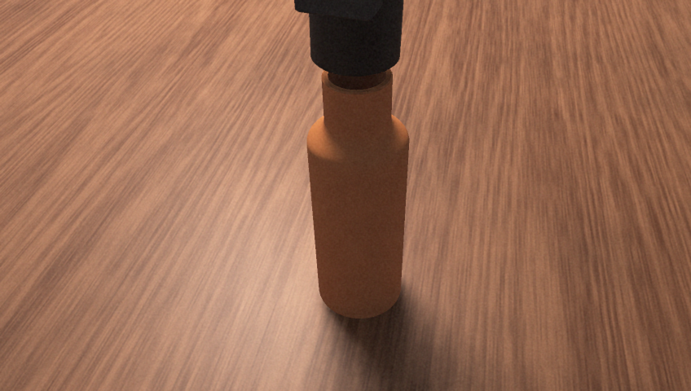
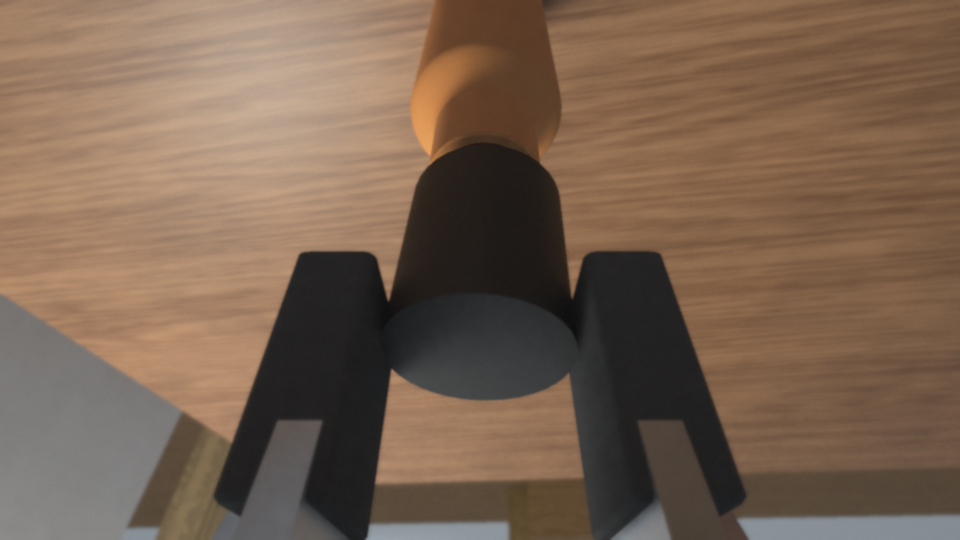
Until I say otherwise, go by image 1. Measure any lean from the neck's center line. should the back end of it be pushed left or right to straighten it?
left
